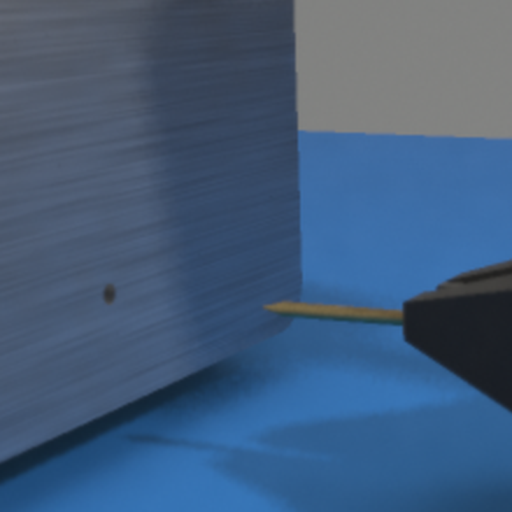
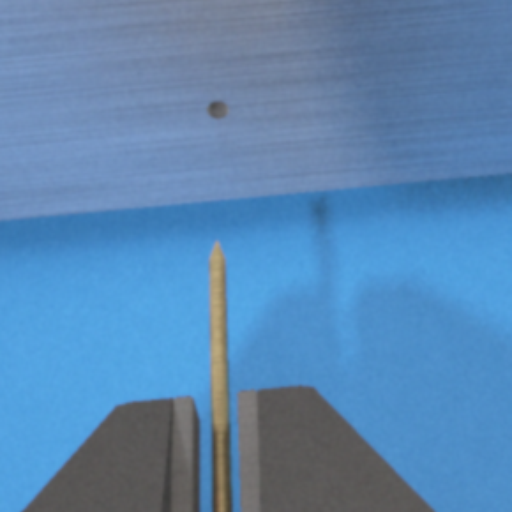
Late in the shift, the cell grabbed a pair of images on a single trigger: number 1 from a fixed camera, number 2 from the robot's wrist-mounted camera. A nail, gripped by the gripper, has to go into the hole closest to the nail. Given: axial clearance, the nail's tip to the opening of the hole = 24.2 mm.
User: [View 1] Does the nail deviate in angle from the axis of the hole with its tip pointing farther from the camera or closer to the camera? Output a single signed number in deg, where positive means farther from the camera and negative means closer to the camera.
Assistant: 0
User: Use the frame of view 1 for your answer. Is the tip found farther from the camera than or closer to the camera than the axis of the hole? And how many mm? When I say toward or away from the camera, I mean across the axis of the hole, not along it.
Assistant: 0 mm
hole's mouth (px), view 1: [109, 294]
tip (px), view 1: [263, 307]
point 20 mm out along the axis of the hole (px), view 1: [237, 305]
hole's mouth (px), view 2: [217, 110]
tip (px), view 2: [217, 242]
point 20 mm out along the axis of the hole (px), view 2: [220, 216]
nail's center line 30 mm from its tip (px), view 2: [221, 470]
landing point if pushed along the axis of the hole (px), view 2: [214, 109]
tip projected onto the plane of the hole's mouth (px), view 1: [107, 294]
